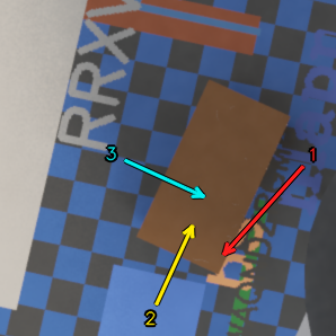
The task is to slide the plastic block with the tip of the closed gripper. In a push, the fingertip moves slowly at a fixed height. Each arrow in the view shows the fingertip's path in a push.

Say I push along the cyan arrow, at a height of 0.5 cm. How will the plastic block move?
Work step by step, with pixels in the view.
The push goes from [125, 160] to [202, 196].
In the view, it goes mostly right.
The center of mass is at [216, 175].
The push's line passes below the center of mass.
Pushing right, below the center of mass, turns it counterclockwise.
Answer: It slides, and turns counterclockwise by about 20° (seen from above).
